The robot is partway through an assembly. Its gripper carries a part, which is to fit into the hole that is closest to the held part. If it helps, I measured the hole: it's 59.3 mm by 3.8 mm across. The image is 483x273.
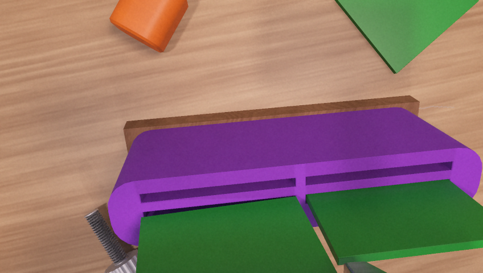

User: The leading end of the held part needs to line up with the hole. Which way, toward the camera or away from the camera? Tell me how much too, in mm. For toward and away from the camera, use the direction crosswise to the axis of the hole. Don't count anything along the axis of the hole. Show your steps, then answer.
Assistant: Leading end at (220, 209), hole at (220, 208)
Gap along the axis ≈ 3.7 mm
Pushed straight in, it lands at (220, 204)
Its miss has a component of 3.8 px toward the camera
Scale that way ≈ 2.21 px/mm
Offset = 3.8 / 2.21 = 1.7 mm
Answer: away, 1.7 mm
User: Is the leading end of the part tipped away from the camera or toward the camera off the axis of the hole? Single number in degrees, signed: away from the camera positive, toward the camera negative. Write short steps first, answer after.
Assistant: Leading end at (220, 209)
30 mm back along its center line: (233, 266)
If it were straight, that would be at (225, 262)
The difference has a component of 4.9 px away from the camera
At about 2.61 px/mm, that's 4.9 / 2.61 = 1.9 mm
Its back end leans asin(1.9 / 30) = 4° that way, so its leading end points toward the camera
Answer: -4
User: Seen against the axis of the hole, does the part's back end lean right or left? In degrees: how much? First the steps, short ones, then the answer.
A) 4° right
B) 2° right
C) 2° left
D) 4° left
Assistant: Leading end at (220, 209)
30 mm back along its center line: (233, 266)
If it were straight, that would be at (225, 262)
The difference has a component of 7.0 px right
At about 3.26 px/mm, that's 7.0 / 3.26 = 2.1 mm
Its back end leans asin(2.1 / 30) = 4° that way, so its leading end points left
Answer: A
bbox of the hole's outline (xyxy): [142, 195, 295, 220]
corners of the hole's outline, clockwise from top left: (142, 212), (295, 195), (295, 204), (144, 220)
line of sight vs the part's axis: 36°
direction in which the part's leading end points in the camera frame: [-0.17, -0.42, 0.89]
